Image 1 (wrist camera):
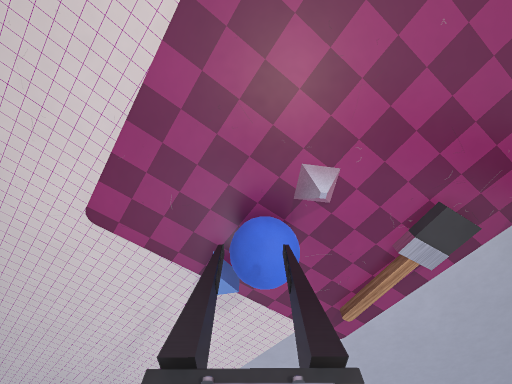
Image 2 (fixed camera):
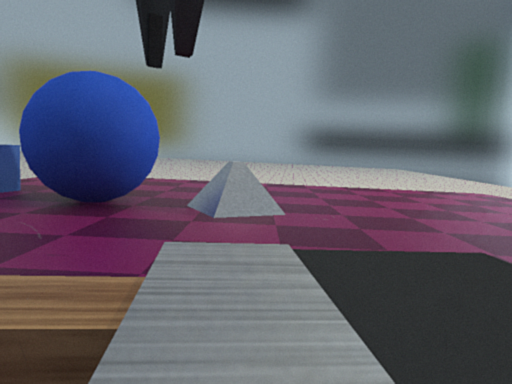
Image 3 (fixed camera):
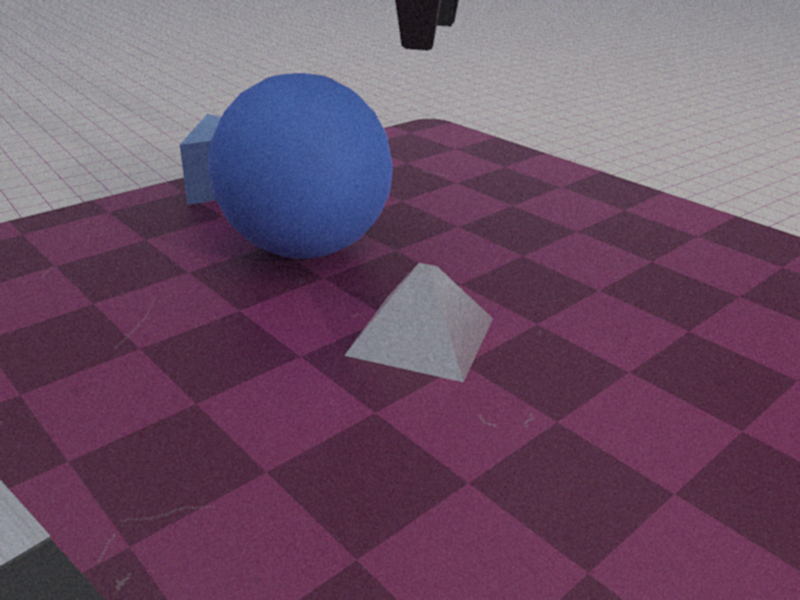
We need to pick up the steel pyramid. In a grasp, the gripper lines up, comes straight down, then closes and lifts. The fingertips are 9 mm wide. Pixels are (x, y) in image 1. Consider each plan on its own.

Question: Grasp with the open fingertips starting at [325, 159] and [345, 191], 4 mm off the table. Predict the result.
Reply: It slips out of the fingers as they lift.

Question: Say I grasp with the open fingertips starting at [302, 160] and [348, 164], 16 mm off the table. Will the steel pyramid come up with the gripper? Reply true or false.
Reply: false
